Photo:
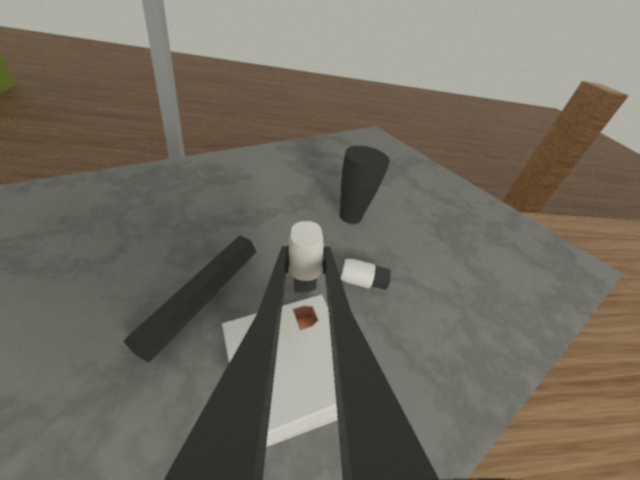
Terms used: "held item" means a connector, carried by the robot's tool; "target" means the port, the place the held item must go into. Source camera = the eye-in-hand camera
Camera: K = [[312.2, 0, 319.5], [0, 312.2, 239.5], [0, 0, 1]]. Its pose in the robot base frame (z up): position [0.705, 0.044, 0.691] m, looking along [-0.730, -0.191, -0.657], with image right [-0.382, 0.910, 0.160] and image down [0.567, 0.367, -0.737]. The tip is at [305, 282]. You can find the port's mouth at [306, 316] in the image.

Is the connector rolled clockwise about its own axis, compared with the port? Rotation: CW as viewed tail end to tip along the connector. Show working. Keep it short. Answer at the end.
Across its tip, its midline runs from [294, 281] to [316, 282]
Matched to the port, that would run from [295, 284] to [315, 279]
So it's rolled about 20° clockwise
=> yes
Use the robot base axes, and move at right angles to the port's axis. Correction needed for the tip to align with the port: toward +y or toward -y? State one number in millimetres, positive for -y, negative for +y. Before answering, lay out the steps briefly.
Move to the right ≈ 0.7 mm, along [-0.40, 0.91, 0.12]
Move further from the camera ≈ -2.2 mm, along [-0.91, -0.41, 0.04]
y: 0.7 × 0.91 + -2.2 × -0.41 = 1.5 mm
=> -1.5
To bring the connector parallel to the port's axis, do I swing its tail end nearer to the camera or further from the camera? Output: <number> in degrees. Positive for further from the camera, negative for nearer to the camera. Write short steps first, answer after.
Tip at [305, 282]
30 mm back along its center line: [306, 245]
If it were straight, that would be at [305, 245]
The difference has a component of 0.1 px further from the camera
At about 1.4 px/mm, that's 0.1 / 1.4 = 0.1 mm
Its tail end leans asin(0.1 / 30) = 0° that way
=> 0
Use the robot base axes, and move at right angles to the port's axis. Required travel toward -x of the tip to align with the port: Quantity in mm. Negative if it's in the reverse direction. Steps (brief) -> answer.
Move to the right ≈ 0.7 mm, along [-0.40, 0.91, 0.12]
Move further from the camera ≈ -2.2 mm, along [-0.91, -0.41, 0.04]
x: 0.7 × -0.4 + -2.2 × -0.91 = 1.7 mm
=> -1.7
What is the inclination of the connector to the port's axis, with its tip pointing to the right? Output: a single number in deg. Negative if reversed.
0
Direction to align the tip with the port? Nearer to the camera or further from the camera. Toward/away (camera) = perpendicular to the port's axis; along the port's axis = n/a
nearer
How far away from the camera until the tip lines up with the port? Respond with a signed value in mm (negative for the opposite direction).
-2.2
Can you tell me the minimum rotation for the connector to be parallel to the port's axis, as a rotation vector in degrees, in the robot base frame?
[0, 0, 0]
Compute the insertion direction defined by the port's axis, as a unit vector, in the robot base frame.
[-0.09, 0.09, -0.99]
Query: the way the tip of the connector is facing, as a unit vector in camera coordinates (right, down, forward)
[-0.05, 0.72, 0.70]
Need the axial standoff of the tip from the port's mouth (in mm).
32.7 mm
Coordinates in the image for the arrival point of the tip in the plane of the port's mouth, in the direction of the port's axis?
[304, 313]
